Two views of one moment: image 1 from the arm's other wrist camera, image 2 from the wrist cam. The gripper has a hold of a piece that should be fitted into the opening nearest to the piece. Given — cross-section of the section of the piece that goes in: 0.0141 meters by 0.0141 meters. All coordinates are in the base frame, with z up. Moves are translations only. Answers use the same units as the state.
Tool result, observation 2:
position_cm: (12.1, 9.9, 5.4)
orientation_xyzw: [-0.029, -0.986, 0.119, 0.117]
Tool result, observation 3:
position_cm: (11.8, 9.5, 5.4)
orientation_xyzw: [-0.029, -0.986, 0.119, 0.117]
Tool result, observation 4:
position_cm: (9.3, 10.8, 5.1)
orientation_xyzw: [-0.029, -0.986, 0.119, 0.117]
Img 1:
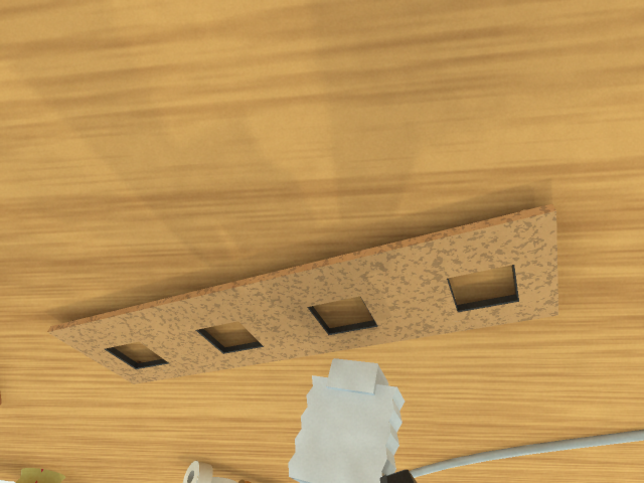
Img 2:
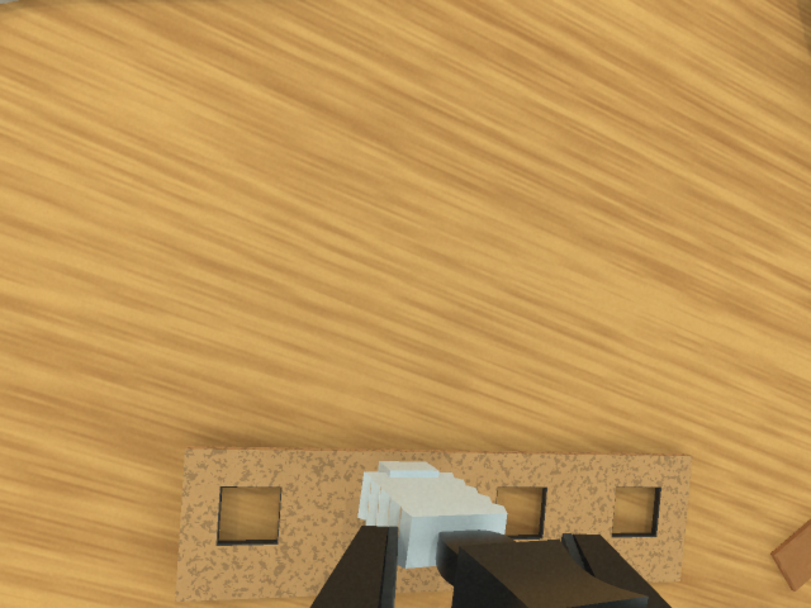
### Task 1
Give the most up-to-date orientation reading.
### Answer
[-0.029, -0.986, 0.119, 0.117]
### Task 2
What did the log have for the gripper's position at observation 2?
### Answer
(12.1, 9.9, 5.4)
